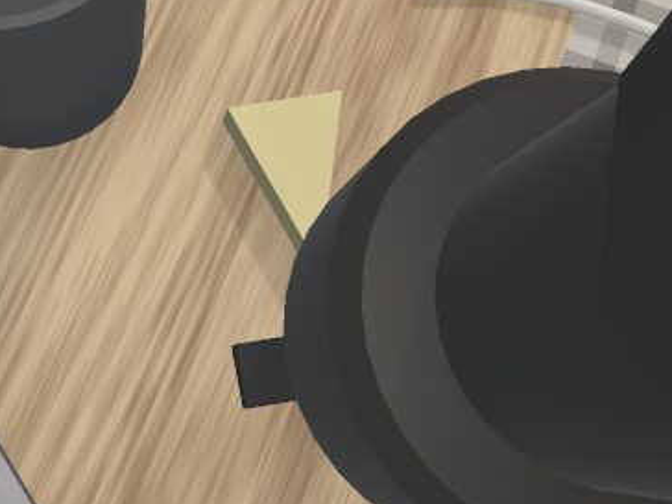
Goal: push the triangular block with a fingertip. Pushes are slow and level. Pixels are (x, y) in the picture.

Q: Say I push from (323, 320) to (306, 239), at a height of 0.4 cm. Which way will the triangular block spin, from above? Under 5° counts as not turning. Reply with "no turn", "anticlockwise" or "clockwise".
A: no turn
